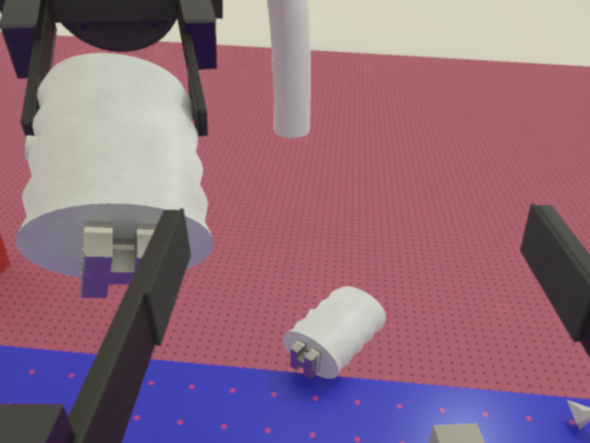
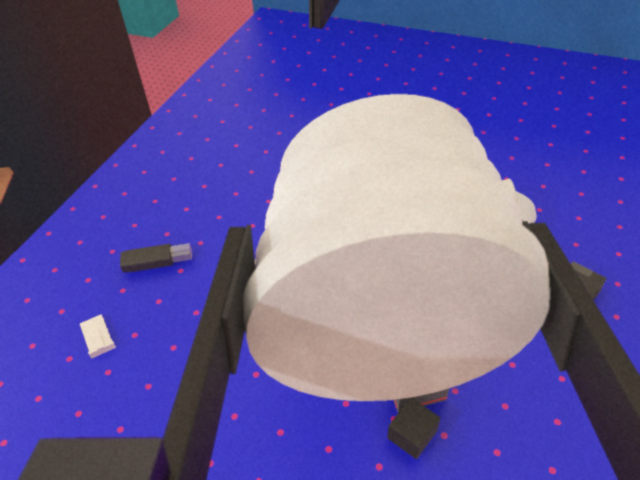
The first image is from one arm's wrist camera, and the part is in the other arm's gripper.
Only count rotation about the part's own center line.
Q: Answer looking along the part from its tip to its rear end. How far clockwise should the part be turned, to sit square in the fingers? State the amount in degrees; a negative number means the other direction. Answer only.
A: -14

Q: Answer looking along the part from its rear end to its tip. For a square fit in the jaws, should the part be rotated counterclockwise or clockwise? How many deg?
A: Clockwise, 14 degrees

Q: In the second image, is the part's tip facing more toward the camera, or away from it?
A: Away

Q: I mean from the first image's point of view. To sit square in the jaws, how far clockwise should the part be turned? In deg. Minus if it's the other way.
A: -14

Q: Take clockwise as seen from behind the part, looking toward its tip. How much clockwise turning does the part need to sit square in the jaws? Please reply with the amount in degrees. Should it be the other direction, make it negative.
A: 14
